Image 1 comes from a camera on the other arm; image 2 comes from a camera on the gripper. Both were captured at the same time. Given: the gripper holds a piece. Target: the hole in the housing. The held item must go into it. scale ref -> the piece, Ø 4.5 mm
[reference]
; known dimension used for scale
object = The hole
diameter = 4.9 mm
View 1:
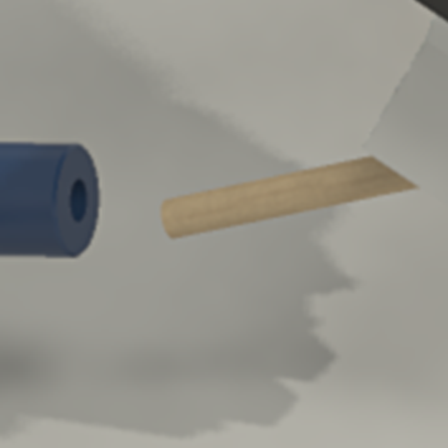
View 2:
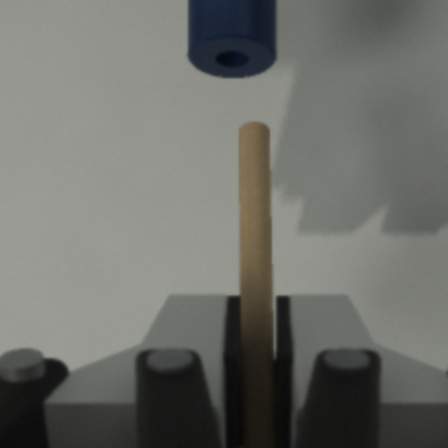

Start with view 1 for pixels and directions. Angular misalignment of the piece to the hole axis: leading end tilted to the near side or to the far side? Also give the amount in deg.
Far side, 2.9°

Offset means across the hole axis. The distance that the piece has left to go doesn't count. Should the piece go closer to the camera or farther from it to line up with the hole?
Closer

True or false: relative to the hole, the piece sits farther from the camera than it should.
True

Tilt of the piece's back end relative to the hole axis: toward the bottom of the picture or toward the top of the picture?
Up

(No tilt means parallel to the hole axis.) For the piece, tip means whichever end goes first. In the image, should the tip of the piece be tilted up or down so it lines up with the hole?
up
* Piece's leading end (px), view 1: (169, 219)
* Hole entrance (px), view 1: (78, 200)
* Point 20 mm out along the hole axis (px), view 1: (249, 203)
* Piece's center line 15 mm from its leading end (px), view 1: (293, 193)
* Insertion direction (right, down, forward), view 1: [-0.95, 0.00, 0.32]
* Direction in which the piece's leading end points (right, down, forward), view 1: [-0.91, 0.21, 0.35]
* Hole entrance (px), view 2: (232, 59)
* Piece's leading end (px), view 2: (254, 130)
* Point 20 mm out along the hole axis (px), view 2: (231, 196)
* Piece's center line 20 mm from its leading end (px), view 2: (255, 256)
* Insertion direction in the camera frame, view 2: [0.00, -0.99, 0.11]
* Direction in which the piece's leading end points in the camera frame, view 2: [-0.01, -0.95, 0.31]
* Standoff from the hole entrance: 9.3 mm
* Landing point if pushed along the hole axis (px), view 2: (254, 68)
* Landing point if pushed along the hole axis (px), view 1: (91, 217)
